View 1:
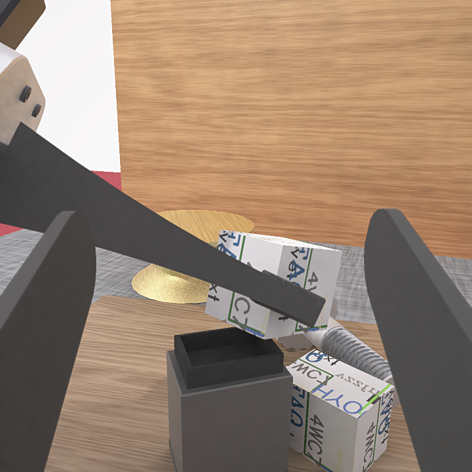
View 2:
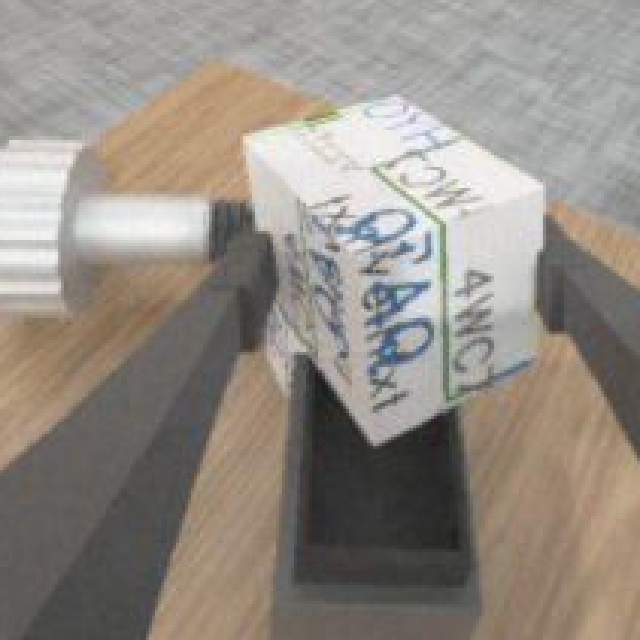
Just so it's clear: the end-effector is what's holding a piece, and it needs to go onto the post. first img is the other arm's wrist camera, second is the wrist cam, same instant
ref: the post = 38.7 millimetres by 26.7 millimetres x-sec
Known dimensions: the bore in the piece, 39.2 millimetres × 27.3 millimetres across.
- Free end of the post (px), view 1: (226, 344)
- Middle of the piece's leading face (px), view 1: (267, 322)
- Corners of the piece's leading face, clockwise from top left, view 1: (204, 313), (269, 308), (326, 330), (264, 339)
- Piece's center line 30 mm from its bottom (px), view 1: (281, 250)
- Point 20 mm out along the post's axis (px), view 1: (227, 299)
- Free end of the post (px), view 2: (381, 439)
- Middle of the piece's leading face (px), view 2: (390, 326)
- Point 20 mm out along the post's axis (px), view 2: (395, 372)
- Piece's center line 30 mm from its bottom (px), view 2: (381, 181)
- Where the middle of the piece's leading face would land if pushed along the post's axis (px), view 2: (385, 352)
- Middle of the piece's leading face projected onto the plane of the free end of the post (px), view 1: (266, 339)
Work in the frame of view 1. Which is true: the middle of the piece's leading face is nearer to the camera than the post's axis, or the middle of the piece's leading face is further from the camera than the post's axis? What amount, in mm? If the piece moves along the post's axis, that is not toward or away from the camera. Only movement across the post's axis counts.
Further, 4.7 mm
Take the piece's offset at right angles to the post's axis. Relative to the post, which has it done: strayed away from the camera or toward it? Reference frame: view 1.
away
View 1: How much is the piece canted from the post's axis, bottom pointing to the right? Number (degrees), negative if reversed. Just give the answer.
-10
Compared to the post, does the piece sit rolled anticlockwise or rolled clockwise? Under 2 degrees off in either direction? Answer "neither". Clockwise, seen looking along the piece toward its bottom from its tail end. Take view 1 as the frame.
Anticlockwise
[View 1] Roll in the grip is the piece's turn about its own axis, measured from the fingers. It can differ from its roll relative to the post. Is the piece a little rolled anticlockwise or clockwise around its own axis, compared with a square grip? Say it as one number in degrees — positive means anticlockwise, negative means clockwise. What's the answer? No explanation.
28
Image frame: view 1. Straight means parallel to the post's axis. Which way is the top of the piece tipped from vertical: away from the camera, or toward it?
away
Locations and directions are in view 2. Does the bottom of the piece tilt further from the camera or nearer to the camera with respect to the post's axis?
Nearer
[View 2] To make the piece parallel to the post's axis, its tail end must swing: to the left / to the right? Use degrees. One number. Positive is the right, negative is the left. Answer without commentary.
11
